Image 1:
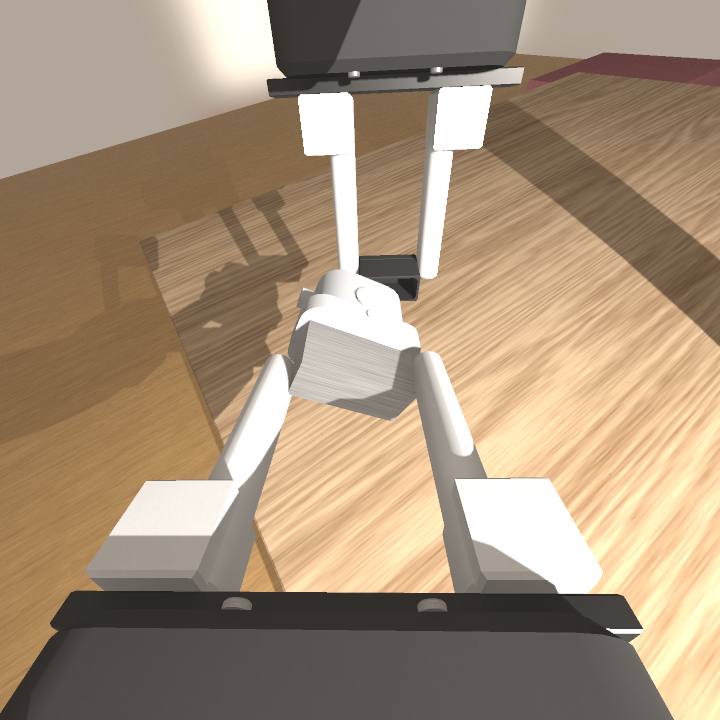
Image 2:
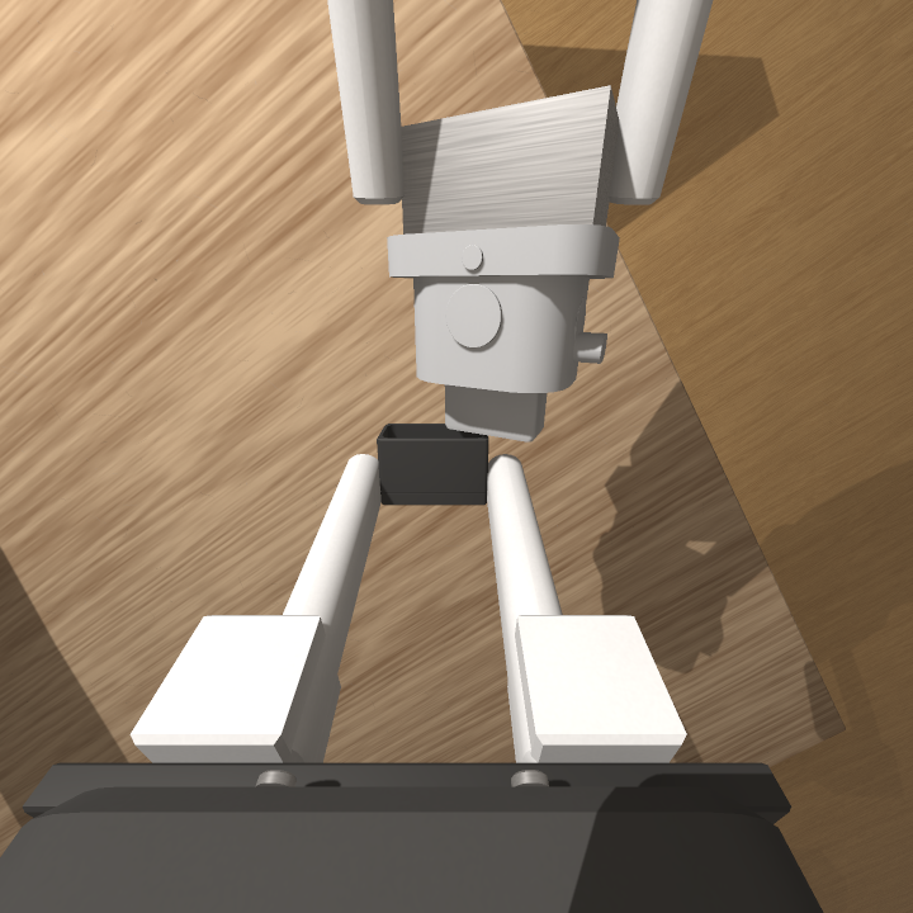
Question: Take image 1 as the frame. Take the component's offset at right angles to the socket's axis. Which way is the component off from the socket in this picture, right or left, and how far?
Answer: Left, 19.7 mm

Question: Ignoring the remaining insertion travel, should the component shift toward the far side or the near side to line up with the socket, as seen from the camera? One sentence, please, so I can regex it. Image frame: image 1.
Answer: It should shift toward the far side.

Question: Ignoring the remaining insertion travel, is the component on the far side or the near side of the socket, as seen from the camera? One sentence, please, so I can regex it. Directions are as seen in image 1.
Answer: It is on the near side.

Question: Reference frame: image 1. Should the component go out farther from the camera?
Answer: Yes

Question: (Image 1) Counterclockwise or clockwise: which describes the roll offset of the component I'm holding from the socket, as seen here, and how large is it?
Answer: Clockwise, 26°.

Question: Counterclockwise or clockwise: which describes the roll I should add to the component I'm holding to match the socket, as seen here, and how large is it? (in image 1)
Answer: Counterclockwise, 26°.

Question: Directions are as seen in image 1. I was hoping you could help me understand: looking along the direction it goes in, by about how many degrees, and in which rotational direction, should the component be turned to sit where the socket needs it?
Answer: 26° counterclockwise

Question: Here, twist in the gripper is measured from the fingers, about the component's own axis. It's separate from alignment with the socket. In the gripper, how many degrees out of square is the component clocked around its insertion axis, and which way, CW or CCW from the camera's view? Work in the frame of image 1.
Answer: 26° CW

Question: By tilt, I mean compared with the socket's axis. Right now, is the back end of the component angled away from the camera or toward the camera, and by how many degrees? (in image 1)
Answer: Toward the camera, 3 degrees

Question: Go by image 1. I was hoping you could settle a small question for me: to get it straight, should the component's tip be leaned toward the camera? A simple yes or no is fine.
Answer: Yes

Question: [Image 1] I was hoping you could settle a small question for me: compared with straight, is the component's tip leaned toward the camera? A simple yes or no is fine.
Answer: No
